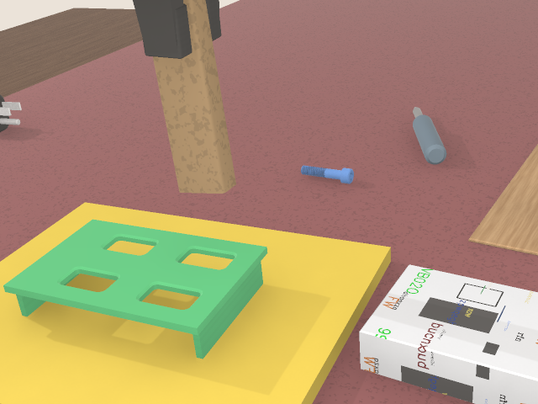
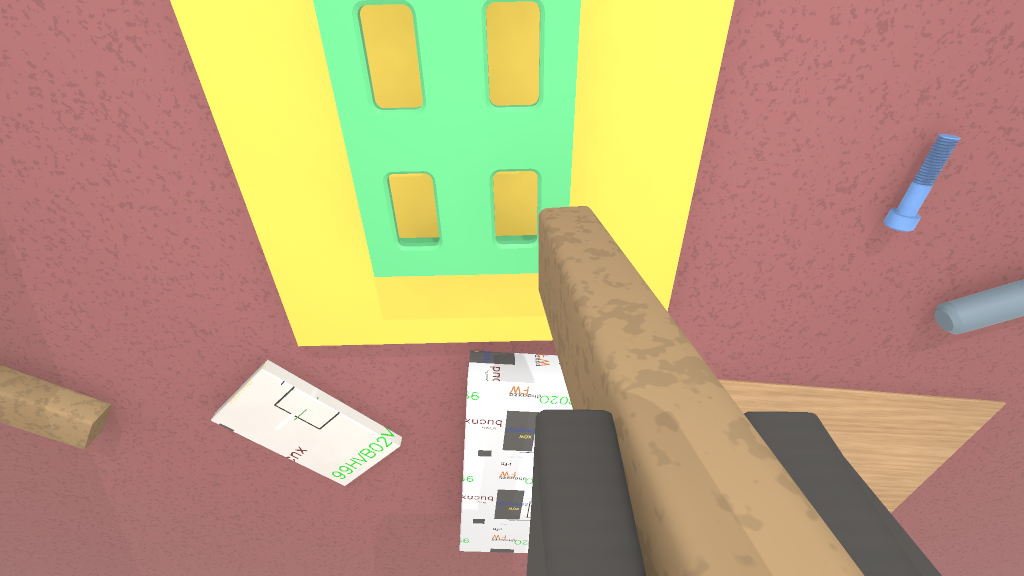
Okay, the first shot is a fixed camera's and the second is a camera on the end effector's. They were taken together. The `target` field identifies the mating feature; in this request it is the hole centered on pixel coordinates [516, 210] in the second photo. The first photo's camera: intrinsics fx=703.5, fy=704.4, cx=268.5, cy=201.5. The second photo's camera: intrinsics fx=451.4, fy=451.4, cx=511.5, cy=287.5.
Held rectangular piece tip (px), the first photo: (207,187)
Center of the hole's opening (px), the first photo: (206,257)
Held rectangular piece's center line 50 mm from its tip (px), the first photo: (187,76)
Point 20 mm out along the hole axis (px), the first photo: (200,218)
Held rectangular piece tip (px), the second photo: (564,252)
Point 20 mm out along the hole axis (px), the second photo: (517,241)
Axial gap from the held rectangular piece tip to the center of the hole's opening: 29.1 mm
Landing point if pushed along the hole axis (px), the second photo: (553,205)
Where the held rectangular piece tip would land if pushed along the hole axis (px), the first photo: (215,244)

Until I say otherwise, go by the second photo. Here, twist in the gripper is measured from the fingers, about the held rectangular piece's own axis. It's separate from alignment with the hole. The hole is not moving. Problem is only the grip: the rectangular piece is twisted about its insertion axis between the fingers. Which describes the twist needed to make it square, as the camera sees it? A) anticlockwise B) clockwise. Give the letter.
B

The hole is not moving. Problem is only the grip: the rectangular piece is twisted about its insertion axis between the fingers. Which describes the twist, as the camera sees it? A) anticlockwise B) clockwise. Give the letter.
A

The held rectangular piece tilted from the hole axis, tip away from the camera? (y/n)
Yes

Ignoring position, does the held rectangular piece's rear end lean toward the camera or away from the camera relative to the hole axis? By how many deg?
Toward, 5°

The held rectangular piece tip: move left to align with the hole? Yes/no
Yes

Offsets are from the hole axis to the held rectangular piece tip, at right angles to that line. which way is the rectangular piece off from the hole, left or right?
right

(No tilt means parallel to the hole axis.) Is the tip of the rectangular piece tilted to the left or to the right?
The tip is tilted to the left.

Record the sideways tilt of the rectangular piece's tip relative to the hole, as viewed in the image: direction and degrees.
Left, 5°

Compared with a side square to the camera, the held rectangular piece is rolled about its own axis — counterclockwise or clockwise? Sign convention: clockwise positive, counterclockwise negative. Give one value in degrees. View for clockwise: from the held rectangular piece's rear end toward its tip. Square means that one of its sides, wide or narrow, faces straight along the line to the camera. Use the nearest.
24
